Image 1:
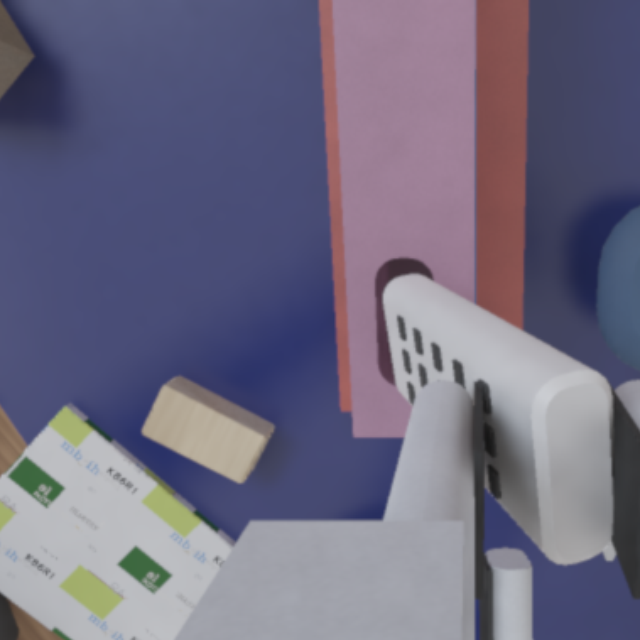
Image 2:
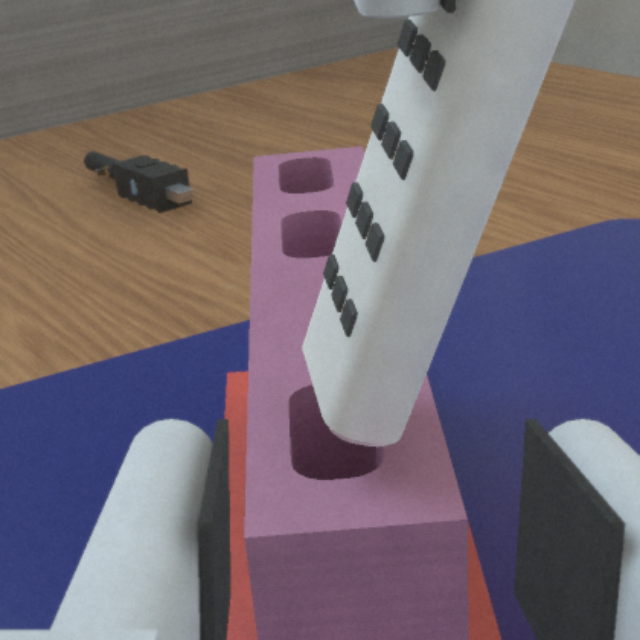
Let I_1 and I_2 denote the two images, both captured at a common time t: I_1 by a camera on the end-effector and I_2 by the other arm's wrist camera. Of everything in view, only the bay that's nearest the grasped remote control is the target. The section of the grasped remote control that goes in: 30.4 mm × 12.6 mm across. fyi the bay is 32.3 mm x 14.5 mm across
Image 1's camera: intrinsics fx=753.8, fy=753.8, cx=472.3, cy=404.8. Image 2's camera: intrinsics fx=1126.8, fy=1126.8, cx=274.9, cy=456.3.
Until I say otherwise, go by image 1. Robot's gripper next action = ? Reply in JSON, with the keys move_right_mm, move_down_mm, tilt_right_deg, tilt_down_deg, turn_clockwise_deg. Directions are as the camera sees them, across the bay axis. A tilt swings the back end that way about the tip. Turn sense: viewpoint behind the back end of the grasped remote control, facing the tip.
{"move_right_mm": -2.4, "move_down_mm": -1.9, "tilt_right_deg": -21, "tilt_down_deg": -3, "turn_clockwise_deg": 7}
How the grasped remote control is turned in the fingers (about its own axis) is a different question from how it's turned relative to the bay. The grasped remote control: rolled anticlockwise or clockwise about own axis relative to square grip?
anticlockwise
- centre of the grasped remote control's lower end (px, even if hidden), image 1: [413, 336]
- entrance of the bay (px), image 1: [405, 324]
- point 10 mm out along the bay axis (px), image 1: [401, 332]
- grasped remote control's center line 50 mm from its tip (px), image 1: [492, 401]
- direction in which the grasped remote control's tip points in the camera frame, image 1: [-0.35, -0.32, 0.88]
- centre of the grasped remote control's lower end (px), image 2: [347, 396]
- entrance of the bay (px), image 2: [333, 427]
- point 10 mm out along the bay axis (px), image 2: [329, 372]
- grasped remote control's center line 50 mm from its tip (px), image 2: [458, 87]
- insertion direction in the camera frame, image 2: [0.09, 0.86, 0.51]
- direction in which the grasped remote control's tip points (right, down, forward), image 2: [-0.27, 0.81, 0.53]
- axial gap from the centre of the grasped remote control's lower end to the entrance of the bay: 6 mm
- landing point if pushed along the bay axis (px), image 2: [349, 431]
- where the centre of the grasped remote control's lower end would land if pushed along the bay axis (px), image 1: [415, 331]
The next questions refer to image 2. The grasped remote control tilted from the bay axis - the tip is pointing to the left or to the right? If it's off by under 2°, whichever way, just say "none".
left
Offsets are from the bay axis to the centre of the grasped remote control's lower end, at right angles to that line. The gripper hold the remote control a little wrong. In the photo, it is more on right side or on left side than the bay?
Right side
